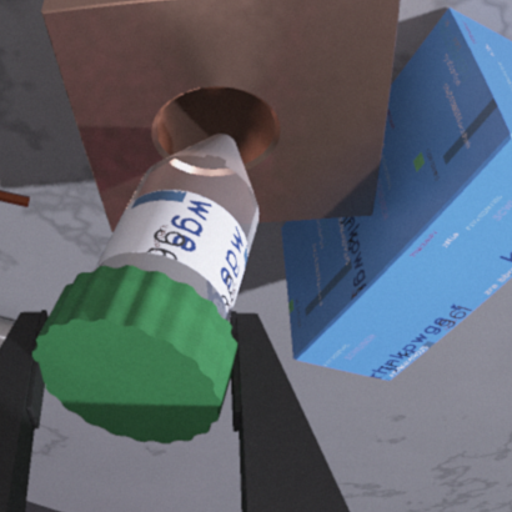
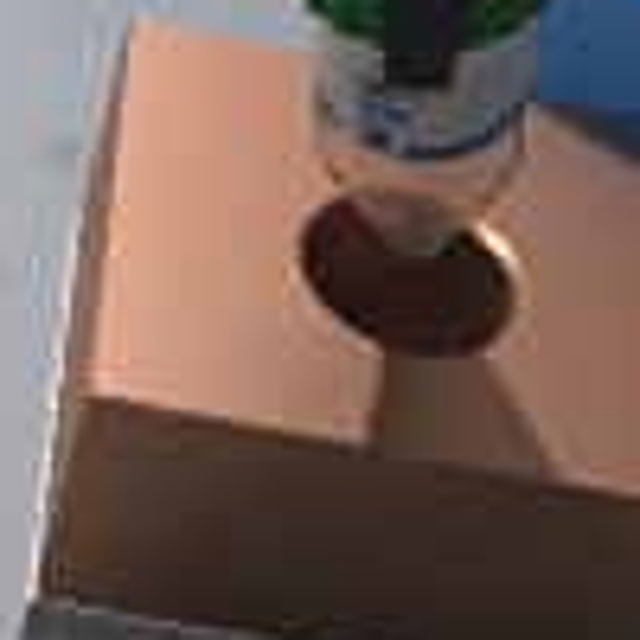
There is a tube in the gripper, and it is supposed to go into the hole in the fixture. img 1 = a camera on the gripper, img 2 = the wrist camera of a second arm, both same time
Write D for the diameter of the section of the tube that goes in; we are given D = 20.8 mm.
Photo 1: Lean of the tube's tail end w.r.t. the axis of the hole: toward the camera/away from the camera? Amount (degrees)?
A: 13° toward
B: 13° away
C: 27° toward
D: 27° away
A
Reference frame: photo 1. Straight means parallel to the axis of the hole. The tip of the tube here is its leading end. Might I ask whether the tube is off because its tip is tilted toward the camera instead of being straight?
No
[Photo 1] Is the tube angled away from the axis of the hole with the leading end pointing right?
Yes
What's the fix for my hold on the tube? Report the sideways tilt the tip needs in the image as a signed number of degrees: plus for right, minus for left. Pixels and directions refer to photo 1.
-14°
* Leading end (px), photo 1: [222, 145]
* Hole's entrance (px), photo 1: [216, 133]
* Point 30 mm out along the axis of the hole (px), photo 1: [220, 266]
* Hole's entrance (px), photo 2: [412, 270]
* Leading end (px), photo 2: [417, 238]
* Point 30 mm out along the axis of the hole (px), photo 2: [490, 51]
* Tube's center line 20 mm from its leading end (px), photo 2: [420, 123]
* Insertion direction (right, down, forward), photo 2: [-0.19, 0.77, 0.61]
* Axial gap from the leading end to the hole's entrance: 3 mm
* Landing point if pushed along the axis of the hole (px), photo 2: [409, 262]
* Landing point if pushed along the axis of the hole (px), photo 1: [222, 132]
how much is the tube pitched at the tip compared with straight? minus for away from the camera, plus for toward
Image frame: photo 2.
-17°
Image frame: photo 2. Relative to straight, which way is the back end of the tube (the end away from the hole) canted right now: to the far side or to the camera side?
Camera side
